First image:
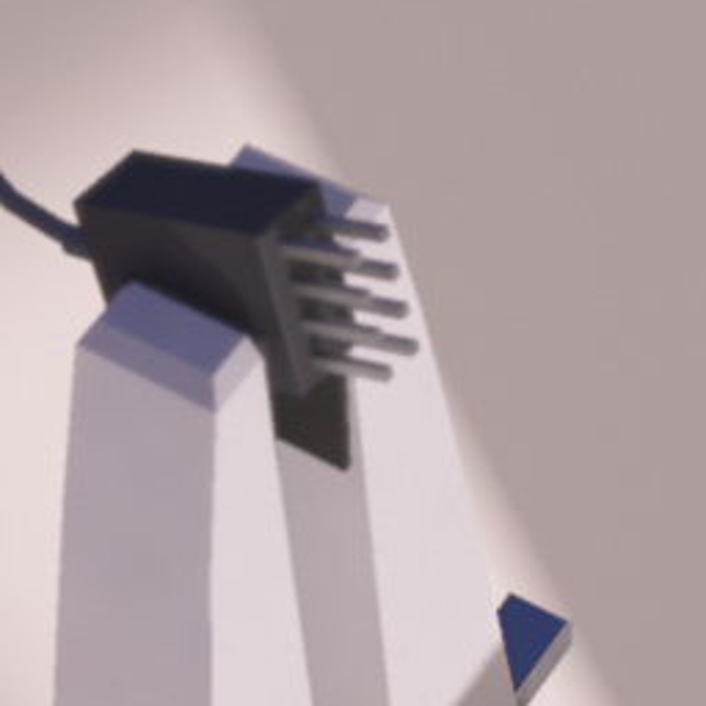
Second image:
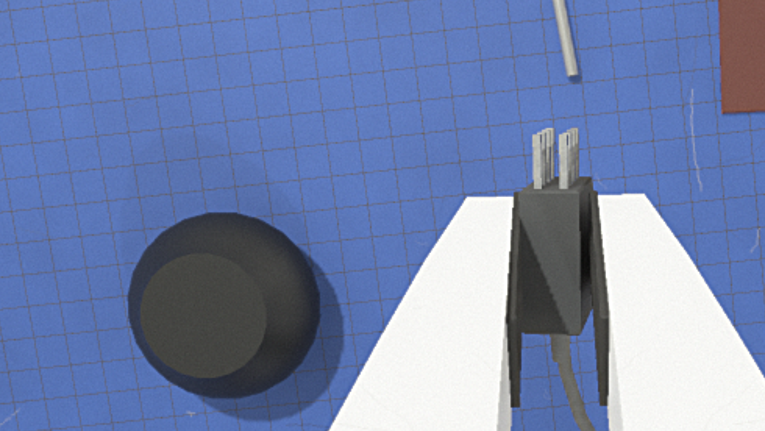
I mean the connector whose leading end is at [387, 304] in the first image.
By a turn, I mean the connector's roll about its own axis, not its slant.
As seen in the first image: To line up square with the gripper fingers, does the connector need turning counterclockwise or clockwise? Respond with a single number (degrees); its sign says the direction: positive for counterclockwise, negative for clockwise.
9
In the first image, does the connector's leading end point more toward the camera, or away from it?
toward
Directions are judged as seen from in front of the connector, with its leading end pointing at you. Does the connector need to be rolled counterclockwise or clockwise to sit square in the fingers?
counterclockwise
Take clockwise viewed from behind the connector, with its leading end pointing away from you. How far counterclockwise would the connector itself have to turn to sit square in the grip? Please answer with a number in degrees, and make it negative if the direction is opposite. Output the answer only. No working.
-9
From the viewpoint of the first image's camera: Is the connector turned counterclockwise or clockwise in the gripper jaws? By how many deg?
clockwise, 9°
